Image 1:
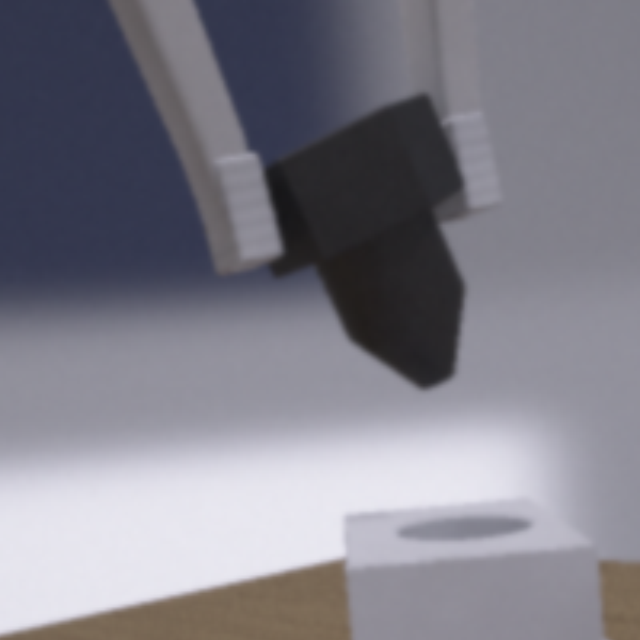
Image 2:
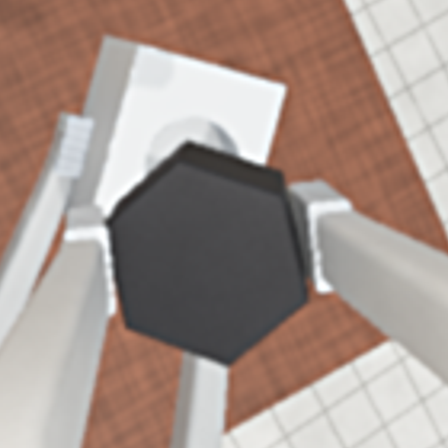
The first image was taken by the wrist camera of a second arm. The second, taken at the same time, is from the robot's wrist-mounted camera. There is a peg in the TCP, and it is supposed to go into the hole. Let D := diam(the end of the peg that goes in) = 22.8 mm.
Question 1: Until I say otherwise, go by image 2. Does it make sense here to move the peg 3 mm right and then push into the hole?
Not yet. Swing the peg's rear end 22° right and 3° up in the image, pivoting on its tip. Then make that move, and push it straight in.
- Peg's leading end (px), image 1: [437, 381]
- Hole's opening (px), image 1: [463, 525]
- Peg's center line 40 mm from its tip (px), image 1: [343, 173]
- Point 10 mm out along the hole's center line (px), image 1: [459, 472]
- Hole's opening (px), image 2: [194, 168]
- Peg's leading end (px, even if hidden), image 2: [218, 192]
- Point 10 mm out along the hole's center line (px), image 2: [206, 176]
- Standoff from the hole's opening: 27 mm
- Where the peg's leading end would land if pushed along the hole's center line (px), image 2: [184, 168]
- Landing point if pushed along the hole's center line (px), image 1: [449, 527]

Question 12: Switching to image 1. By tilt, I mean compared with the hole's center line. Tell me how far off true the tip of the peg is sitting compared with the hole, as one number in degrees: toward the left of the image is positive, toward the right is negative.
-19°
